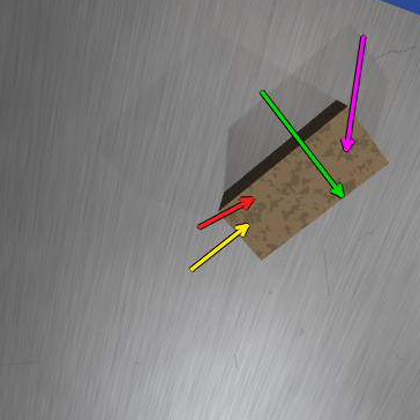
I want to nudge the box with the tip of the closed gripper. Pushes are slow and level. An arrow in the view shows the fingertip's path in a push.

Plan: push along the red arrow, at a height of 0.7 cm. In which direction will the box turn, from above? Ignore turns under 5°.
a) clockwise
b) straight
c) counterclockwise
b
